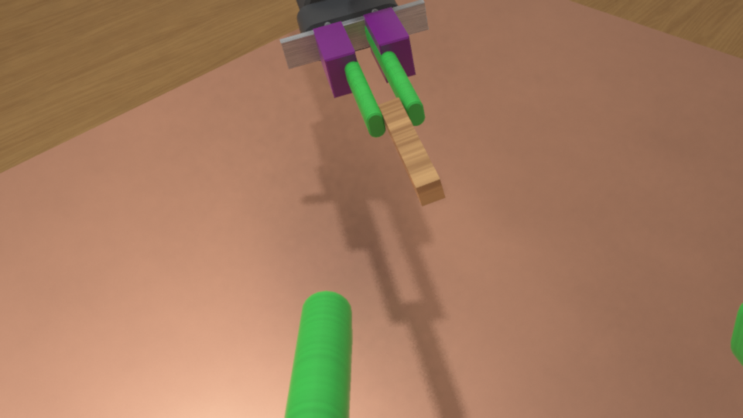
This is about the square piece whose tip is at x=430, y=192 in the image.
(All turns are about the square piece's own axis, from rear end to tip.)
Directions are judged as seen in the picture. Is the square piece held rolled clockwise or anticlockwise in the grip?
anticlockwise

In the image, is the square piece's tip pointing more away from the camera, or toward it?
toward
